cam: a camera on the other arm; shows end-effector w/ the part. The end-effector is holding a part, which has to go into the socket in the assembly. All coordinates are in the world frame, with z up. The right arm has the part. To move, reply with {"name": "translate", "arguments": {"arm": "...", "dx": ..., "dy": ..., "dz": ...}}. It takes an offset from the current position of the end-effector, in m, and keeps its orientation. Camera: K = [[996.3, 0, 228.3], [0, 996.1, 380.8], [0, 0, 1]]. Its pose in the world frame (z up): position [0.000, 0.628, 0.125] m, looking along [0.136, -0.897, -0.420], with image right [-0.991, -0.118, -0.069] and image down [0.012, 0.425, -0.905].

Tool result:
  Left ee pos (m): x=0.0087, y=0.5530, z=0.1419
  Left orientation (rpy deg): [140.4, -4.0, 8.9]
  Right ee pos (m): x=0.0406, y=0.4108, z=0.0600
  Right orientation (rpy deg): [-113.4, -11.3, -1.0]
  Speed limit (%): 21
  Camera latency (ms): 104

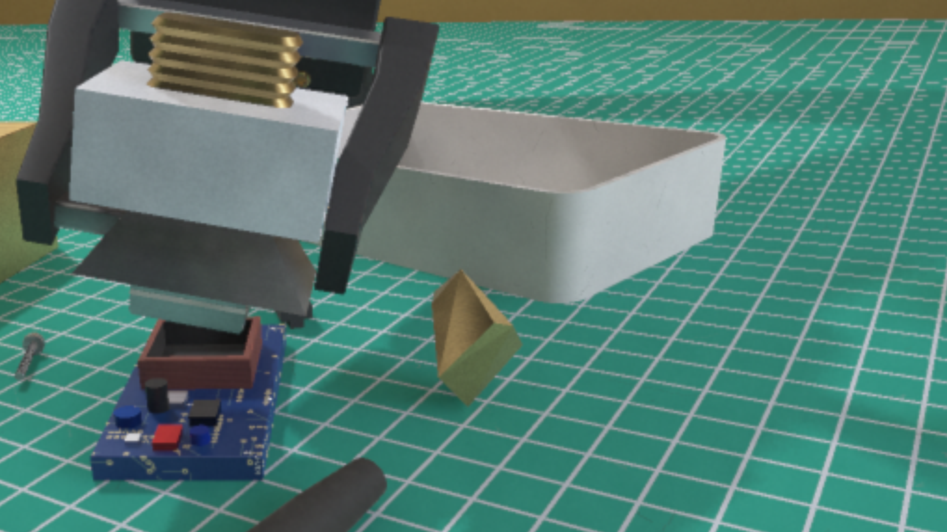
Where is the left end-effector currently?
x=0.0087, y=0.5530, z=0.1419
